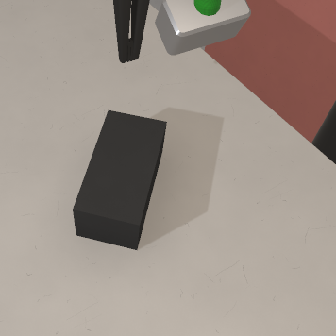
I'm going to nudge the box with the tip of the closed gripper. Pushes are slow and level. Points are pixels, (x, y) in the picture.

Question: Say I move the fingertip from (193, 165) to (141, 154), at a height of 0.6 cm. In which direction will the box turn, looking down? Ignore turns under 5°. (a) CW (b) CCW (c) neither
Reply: b
